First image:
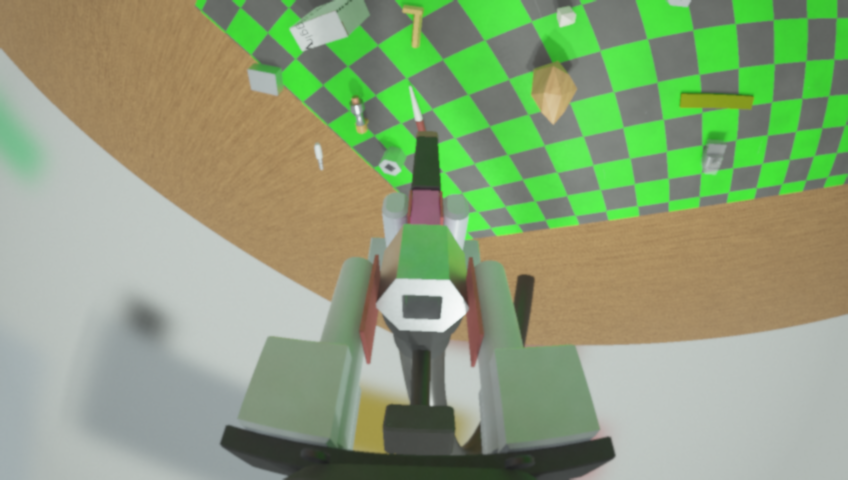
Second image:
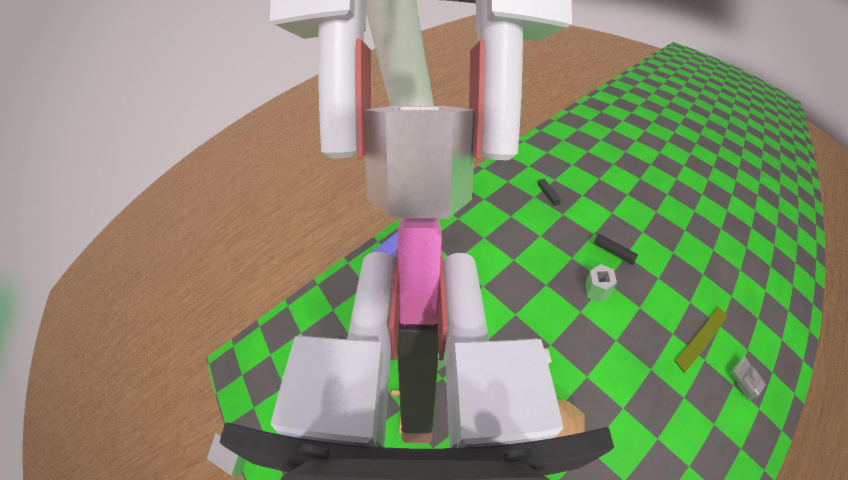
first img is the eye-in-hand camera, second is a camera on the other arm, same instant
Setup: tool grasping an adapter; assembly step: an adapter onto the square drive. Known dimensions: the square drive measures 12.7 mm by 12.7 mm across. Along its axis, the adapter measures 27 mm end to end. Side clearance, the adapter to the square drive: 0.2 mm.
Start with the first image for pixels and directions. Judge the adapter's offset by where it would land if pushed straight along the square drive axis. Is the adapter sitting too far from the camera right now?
No
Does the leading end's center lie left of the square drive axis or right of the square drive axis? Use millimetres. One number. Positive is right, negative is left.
-0.1
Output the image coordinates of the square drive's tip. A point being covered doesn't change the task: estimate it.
(424, 246)
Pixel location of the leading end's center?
(424, 252)
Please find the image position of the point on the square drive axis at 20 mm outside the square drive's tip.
(423, 282)
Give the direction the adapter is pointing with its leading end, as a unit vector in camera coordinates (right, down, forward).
[0.04, -0.63, 0.77]
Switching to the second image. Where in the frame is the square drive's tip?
(419, 222)
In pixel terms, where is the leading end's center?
(419, 200)
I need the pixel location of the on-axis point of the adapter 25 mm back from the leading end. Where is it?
(419, 115)
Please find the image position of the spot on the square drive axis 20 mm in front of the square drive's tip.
(420, 155)
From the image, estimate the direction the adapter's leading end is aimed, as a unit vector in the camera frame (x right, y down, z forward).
[0.00, 0.89, 0.45]
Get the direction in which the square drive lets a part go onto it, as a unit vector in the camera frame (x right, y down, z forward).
[-0.01, 0.90, 0.43]
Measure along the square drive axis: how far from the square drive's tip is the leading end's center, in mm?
6.1 mm
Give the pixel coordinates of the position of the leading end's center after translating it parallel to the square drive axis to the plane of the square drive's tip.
(419, 219)
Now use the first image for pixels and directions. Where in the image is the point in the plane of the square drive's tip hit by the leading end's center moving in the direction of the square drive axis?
(424, 242)
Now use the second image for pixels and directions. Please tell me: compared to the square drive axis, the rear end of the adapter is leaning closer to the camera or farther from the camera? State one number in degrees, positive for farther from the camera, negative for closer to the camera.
-1
